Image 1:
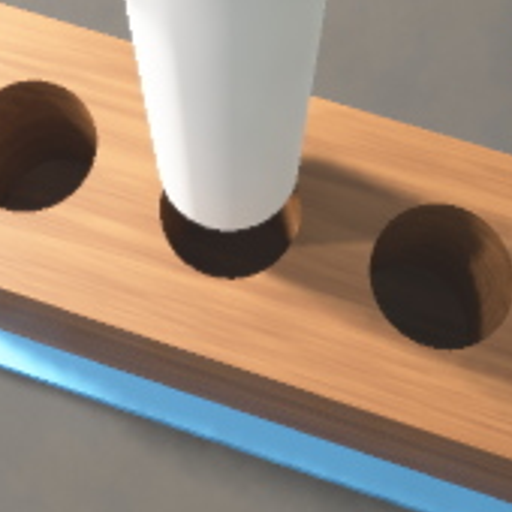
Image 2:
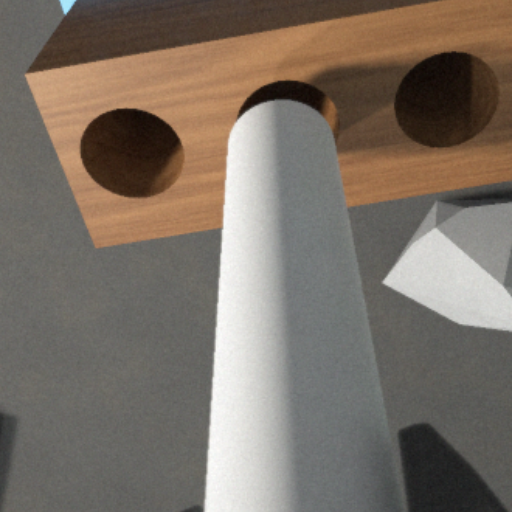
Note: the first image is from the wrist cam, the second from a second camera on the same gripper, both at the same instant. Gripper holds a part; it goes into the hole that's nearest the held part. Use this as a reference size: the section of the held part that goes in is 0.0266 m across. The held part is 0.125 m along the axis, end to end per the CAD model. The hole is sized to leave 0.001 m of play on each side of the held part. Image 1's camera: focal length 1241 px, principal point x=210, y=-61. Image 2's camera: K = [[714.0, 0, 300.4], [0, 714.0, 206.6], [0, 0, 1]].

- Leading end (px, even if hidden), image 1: x=228, y=161
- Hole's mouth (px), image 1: x=229, y=207
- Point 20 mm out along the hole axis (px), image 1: x=229, y=179
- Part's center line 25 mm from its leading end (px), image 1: x=228, y=121
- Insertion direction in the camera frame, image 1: [0.02, 0.46, 0.89]
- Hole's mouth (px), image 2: x=287, y=128
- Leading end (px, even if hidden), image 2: x=281, y=146
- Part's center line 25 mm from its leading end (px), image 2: x=284, y=201
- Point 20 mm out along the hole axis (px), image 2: x=290, y=165
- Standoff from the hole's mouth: 17.0 mm
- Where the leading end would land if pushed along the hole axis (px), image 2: x=279, y=116
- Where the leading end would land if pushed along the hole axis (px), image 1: x=229, y=186
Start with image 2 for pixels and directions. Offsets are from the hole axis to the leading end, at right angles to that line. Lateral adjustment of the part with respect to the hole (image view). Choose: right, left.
Right
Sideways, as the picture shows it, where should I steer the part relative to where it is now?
Further right
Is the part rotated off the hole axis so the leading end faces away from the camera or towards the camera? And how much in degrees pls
0.8° towards
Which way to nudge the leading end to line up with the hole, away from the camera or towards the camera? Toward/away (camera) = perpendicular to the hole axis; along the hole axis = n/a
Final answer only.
Away
